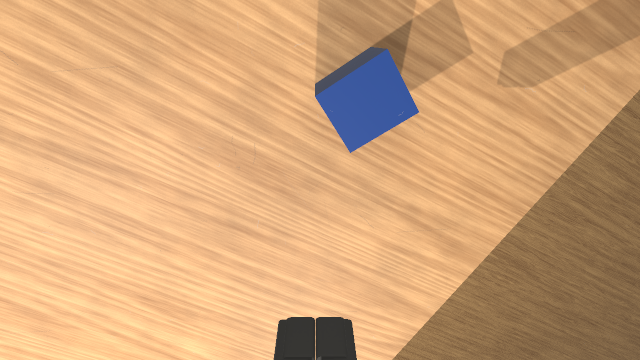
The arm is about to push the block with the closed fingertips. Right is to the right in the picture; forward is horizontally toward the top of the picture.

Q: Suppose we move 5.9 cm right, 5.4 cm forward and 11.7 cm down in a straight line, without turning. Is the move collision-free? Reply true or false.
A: false
